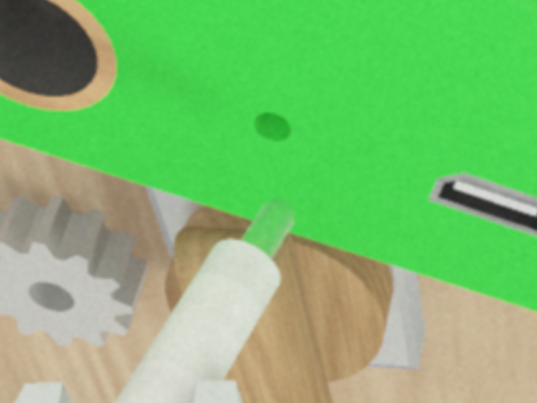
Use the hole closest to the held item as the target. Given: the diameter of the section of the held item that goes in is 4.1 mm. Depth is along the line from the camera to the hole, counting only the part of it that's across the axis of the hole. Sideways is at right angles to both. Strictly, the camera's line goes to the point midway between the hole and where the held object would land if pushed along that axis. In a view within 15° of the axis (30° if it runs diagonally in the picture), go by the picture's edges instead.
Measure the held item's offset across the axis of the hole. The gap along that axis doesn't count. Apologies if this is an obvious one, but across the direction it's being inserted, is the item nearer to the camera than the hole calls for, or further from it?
further
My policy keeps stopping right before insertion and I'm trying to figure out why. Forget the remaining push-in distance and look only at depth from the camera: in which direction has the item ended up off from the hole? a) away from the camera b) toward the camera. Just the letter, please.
a
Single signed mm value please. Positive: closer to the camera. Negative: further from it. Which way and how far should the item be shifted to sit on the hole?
1.8
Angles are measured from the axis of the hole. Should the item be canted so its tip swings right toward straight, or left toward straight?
Left
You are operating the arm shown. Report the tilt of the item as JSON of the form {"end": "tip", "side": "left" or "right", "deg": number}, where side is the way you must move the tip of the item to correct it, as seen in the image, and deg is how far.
{"end": "tip", "side": "left", "deg": 12}
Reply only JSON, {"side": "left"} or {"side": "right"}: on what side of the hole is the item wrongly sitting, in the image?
{"side": "right"}
